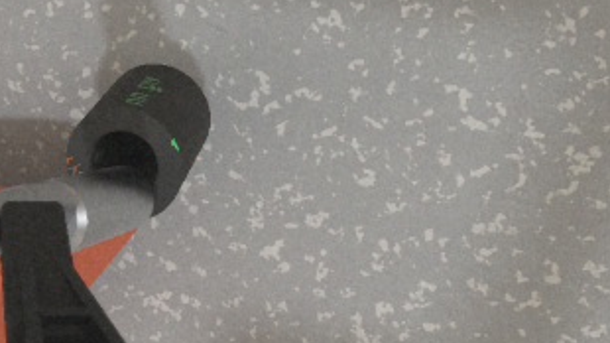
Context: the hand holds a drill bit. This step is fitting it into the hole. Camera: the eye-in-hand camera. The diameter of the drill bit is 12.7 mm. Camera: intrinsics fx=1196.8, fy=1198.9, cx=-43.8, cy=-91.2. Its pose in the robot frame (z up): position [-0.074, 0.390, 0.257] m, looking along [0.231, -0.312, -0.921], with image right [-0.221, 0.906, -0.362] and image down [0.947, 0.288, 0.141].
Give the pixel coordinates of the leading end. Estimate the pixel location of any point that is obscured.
(124, 197)
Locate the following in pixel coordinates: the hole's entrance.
(123, 164)
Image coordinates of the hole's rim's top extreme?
(124, 132)
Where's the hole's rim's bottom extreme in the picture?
(122, 196)
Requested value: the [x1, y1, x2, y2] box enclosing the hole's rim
[90, 132, 156, 196]
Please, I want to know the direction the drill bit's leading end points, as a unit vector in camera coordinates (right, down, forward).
[0.40, 0.14, 0.91]
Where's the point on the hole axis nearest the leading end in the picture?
(119, 169)
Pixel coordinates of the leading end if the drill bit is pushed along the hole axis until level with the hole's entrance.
(128, 192)
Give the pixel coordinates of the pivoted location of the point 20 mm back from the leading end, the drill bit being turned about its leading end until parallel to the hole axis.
(99, 236)
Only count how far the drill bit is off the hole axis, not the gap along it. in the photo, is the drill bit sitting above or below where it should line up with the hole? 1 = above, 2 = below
2
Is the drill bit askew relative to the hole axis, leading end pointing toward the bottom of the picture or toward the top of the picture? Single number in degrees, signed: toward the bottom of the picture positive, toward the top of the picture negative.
+15.9
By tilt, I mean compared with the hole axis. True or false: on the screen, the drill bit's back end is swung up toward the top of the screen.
True
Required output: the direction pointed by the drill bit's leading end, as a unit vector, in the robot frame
[0.25, 0.12, -0.96]
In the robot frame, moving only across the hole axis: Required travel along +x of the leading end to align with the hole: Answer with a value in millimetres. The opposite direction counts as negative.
-5
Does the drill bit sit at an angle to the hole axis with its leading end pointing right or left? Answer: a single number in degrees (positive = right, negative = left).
+3.3
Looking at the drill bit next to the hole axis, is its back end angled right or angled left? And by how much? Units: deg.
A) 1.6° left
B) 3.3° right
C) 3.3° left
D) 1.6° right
C
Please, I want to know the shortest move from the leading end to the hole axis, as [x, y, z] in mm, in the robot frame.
[-5.3, -2.4, 0.0]
